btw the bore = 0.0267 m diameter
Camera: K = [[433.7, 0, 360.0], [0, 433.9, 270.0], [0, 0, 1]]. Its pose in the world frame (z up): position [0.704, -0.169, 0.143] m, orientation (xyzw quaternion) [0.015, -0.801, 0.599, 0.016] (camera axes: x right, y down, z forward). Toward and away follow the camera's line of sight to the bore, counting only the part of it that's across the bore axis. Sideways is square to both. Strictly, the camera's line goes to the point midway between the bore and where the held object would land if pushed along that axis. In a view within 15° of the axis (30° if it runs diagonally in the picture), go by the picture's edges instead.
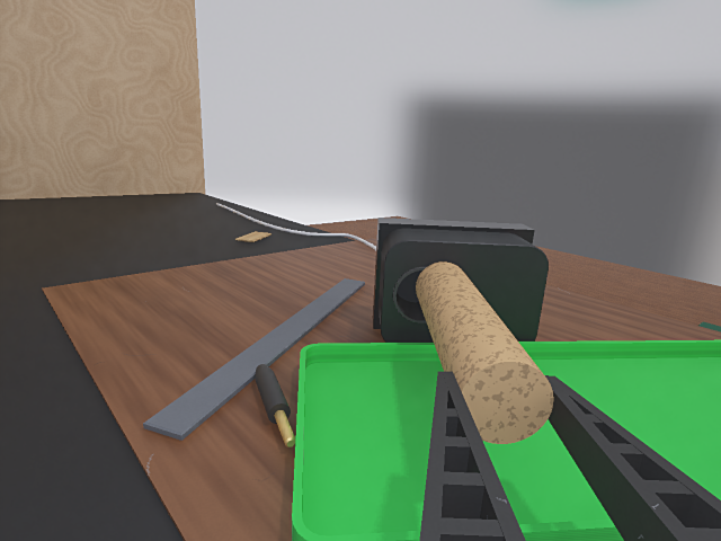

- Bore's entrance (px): (423,296)
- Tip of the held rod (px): (441,287)
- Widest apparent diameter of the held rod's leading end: 53 px
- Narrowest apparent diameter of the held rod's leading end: 49 px
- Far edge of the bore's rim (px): (433,318)
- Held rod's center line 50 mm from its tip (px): (464,328)
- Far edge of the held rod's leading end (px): (451,309)
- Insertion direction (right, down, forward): [0.01, -0.28, 0.96]
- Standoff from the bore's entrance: 0.1 mm
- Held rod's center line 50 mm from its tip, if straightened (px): (464,328)
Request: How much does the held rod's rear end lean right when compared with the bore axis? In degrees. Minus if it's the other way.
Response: 0.0
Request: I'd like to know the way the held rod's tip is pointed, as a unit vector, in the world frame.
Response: [0.00, -1.00, 0.00]
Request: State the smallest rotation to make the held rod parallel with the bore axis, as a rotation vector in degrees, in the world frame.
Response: [0, 0, 0]
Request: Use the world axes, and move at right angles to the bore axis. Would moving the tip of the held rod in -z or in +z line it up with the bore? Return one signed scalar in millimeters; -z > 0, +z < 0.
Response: +5.1
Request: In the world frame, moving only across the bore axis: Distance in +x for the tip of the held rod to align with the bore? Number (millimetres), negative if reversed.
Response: +8.9
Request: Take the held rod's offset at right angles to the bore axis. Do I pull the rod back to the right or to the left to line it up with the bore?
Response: left
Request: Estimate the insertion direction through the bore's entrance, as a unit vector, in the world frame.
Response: [0.00, -1.00, 0.00]
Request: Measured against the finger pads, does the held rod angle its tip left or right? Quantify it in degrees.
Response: 0.0°
